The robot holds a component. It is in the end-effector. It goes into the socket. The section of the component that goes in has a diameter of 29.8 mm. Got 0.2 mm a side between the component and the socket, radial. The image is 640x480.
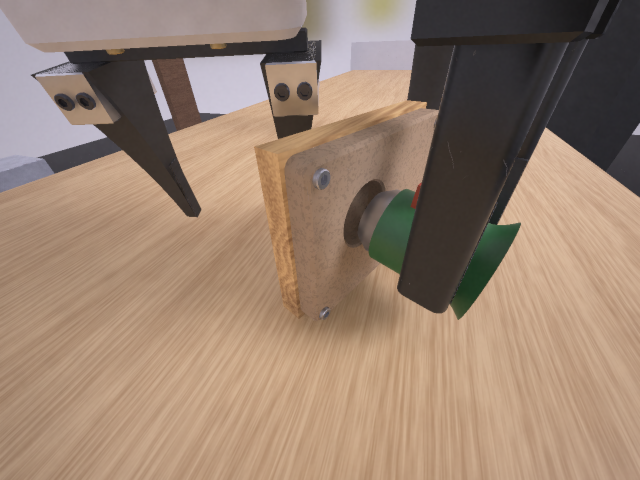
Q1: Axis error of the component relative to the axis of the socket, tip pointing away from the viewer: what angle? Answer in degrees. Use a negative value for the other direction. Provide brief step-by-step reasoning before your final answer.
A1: If it were straight, the component would be seen about 65° from end-on
It's seen about 70° from end-on
Its rear end leans 70 - 65 = 5° away from the viewer, so its tip points toward the viewer
So: -5
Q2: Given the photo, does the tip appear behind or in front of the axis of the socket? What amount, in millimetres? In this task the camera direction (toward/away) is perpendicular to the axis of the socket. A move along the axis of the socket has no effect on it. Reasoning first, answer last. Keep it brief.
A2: Tip at (372,216), socket at (366,214)
Gap along the axis ≈ 1.4 mm
Pushed straight in, it lands at (370,215)
Its miss has a component of 4.0 px away from the viewer
Scale that way ≈ 0.98 px/mm
Offset = 4.0 / 0.98 = 4.1 mm
So: behind, 4.1 mm
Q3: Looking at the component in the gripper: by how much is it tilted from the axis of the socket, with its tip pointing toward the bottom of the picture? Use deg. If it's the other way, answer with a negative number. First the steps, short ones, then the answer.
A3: Tip at (372,216)
30 mm back along its center line: (436,247)
If it were straight, that would be at (438,243)
The difference has a component of 5.1 px toward the bottom of the picture
At about 2.58 px/mm, that's 5.1 / 2.58 = 2.0 mm
Its rear end leans asin(2.0 / 30) = 4° that way, so its tip points toward the top of the picture
So: -4
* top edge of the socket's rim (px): (380,182)
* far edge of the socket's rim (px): (378,220)
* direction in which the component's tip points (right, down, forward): [-0.75, -0.46, 0.47]
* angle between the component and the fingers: 96°
